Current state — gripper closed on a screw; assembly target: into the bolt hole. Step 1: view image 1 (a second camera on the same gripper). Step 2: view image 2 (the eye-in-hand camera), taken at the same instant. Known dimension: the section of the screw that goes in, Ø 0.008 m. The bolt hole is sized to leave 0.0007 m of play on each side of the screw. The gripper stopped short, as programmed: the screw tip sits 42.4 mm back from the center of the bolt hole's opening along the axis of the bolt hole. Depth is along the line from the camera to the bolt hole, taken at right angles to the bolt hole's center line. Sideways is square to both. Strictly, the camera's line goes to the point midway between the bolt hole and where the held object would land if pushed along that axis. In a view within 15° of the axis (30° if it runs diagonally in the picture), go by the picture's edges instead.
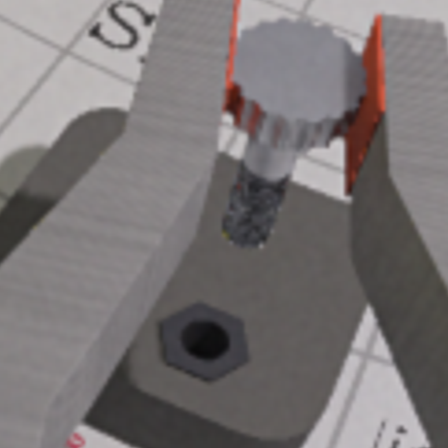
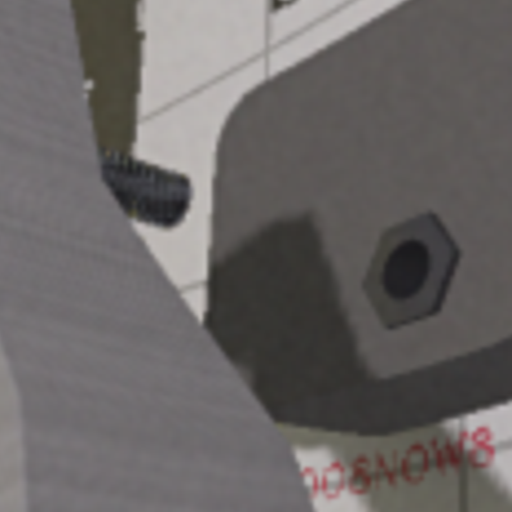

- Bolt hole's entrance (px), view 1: [205, 339]
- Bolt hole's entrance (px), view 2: [406, 269]
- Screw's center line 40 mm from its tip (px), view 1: [295, 77]
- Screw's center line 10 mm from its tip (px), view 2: [110, 181]
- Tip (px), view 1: [245, 230]
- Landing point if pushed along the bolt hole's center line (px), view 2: [408, 266]
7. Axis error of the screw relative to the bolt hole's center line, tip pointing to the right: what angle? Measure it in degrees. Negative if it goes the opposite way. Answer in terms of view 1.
0
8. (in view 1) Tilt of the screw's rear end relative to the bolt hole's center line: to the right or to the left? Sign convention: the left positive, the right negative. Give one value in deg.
0
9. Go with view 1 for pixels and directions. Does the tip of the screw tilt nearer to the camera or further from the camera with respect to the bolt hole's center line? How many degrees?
0°
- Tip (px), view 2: [175, 202]
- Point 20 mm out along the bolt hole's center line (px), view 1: [220, 293]
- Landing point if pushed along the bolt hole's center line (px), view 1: [208, 339]
